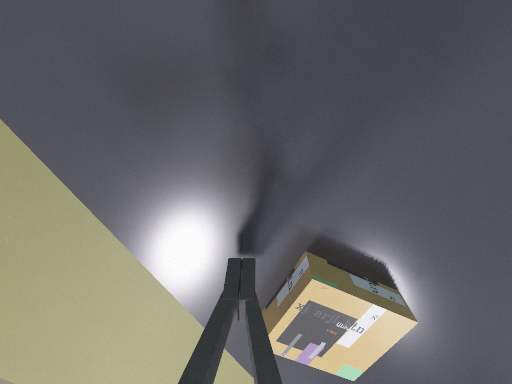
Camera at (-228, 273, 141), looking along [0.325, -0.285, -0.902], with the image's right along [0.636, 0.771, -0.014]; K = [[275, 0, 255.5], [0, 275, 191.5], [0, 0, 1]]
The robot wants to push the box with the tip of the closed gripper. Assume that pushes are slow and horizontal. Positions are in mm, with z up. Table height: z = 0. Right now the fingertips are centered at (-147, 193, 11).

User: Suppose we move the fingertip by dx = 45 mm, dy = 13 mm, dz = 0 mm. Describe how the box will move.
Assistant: It slides along with almost no turn.
